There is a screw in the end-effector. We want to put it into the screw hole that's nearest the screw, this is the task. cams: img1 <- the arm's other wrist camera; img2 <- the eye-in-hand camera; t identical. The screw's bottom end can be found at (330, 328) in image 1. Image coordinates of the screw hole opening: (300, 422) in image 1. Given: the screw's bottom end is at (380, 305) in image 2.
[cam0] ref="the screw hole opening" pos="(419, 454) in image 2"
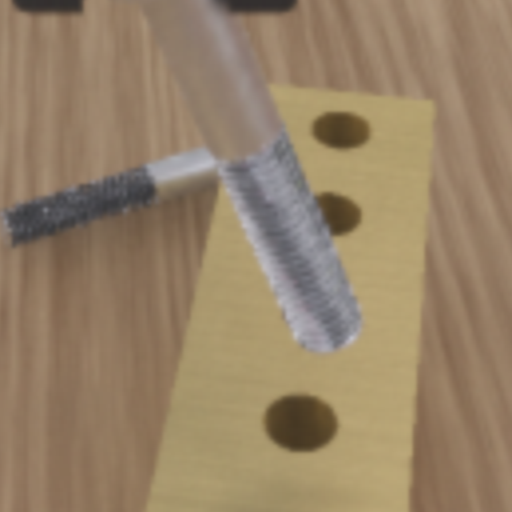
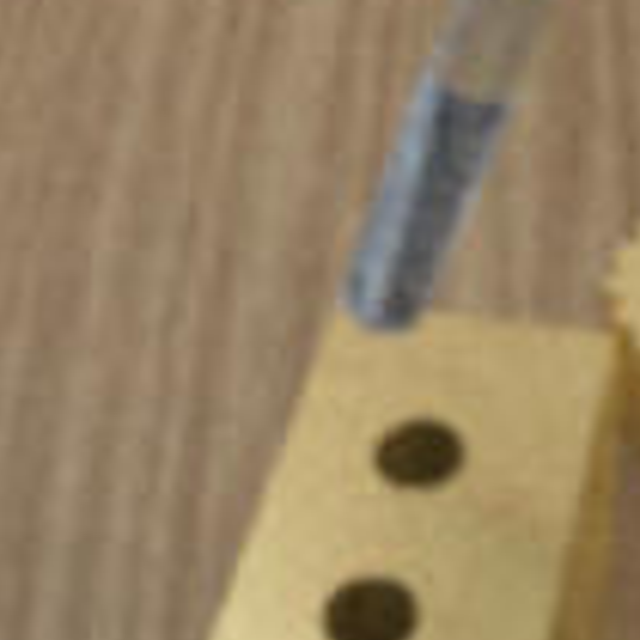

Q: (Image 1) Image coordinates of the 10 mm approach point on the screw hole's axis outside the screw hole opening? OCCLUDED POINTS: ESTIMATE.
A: (306, 369)

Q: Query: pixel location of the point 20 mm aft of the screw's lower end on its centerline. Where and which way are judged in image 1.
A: (274, 201)

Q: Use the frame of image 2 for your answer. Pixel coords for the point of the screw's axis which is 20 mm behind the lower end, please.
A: (443, 151)

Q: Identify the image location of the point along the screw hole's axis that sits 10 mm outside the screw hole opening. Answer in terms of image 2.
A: (409, 389)

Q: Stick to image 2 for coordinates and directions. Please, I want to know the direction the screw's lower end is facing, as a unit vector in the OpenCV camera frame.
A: [-0.37, 0.60, 0.71]

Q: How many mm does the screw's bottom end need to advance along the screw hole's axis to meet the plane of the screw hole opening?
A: 19.2 mm

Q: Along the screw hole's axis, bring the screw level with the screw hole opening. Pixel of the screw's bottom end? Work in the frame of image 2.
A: (402, 437)

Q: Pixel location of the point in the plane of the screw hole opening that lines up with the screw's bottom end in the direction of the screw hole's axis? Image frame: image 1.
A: (317, 436)

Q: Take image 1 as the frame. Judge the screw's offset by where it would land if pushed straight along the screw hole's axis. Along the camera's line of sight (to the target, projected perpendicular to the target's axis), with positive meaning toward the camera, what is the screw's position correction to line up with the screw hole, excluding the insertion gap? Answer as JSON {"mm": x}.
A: {"mm": -1.9}

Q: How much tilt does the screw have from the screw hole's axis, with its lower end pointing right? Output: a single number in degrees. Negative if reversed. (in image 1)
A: +21

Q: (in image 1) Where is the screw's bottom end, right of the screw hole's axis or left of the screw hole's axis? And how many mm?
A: 2.3 mm right

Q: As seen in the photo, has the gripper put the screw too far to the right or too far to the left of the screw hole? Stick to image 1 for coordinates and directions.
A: It has put it too far to the right.

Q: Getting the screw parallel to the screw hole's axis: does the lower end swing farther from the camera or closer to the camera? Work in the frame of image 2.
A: Closer

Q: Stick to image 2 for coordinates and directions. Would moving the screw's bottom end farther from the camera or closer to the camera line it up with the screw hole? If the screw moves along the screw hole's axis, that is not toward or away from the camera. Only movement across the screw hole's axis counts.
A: Closer

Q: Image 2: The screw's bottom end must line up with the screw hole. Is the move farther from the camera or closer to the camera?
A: Closer
